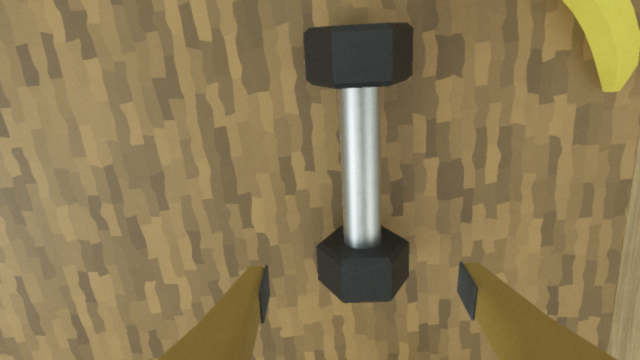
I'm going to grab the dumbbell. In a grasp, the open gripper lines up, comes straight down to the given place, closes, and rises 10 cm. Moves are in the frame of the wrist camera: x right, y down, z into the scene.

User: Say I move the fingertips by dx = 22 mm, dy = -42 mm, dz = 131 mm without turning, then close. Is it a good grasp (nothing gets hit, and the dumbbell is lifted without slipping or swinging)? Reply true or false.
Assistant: true

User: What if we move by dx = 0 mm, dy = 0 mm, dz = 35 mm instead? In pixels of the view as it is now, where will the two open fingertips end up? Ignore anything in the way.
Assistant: [279, 258] and [428, 256]

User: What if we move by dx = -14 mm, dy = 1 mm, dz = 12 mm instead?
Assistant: [231, 274] and [403, 271]

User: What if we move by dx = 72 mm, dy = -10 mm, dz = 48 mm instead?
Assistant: [454, 228] and [594, 226]
